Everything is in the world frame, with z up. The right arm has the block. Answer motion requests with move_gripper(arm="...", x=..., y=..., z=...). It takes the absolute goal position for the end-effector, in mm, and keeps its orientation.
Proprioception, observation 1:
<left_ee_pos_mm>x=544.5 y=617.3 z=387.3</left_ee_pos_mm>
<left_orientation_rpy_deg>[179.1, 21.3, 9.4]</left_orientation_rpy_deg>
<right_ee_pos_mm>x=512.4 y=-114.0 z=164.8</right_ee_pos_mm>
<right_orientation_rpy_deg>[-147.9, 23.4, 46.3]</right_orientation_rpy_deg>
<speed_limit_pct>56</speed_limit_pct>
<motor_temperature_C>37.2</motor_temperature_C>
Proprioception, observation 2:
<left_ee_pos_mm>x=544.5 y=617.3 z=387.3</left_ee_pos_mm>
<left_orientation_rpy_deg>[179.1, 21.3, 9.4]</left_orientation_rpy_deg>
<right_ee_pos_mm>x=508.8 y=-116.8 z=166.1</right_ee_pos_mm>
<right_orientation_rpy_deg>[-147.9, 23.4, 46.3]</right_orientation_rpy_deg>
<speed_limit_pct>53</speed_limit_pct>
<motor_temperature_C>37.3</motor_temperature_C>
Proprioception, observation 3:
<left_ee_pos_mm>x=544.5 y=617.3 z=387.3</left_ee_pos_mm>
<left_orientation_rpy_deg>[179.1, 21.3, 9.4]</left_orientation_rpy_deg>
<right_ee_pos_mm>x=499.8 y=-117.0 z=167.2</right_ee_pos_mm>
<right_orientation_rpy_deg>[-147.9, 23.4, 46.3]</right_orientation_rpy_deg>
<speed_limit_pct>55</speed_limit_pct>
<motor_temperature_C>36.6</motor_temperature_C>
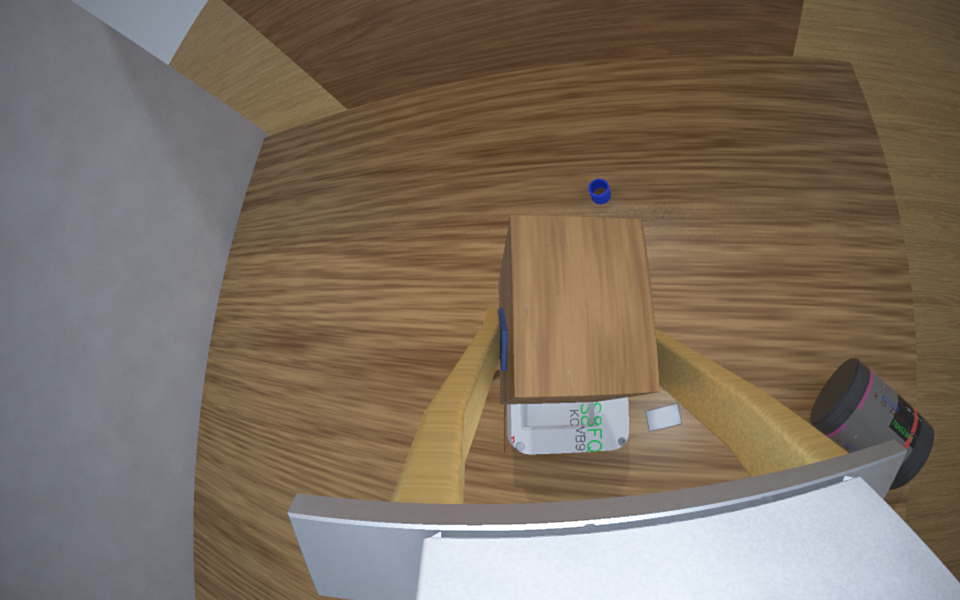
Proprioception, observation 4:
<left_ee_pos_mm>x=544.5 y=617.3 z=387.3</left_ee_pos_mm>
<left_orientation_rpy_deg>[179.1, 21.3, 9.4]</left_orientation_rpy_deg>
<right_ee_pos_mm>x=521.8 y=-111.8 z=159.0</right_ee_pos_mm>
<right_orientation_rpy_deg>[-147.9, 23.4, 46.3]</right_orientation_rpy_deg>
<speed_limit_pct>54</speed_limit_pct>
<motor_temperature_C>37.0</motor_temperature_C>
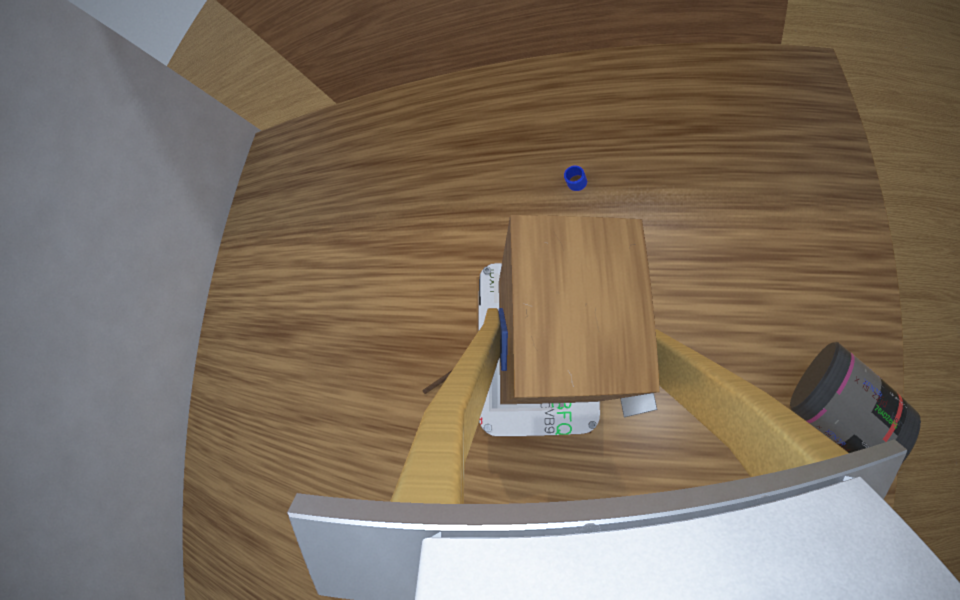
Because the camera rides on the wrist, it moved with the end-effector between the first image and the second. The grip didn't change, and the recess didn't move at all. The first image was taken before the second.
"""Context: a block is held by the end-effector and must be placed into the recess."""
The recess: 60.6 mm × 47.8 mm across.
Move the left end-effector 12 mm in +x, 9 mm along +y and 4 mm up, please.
move_gripper(arm="left", x=556.5, y=626.3, z=391.3)

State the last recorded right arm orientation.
[-147.9, 23.4, 46.3]
